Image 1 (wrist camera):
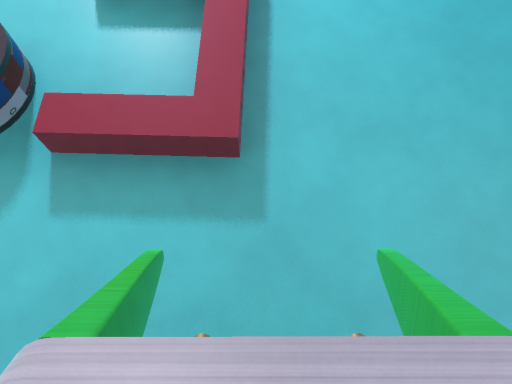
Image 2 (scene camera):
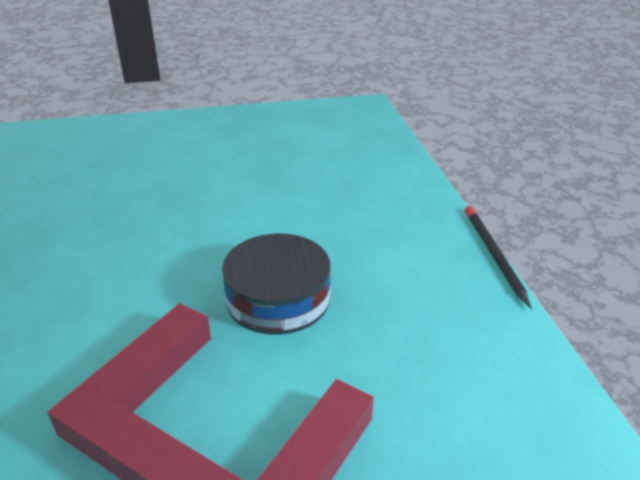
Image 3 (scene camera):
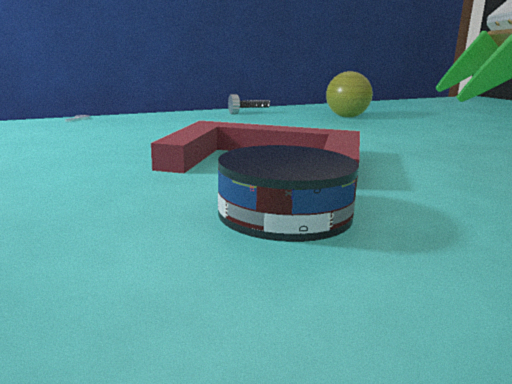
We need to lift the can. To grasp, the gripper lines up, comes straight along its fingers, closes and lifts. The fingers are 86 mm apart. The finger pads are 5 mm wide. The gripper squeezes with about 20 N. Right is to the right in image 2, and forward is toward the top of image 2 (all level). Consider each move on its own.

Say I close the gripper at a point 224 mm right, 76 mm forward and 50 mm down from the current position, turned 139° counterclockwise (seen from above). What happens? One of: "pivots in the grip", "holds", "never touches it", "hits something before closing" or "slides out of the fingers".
slides out of the fingers

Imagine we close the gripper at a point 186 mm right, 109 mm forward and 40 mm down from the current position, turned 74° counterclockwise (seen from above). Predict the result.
A finger hits the can on the way in.

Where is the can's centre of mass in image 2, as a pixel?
[277, 281]

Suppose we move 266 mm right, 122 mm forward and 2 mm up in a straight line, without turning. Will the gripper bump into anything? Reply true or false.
false

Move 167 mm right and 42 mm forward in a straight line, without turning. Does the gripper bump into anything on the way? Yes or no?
No
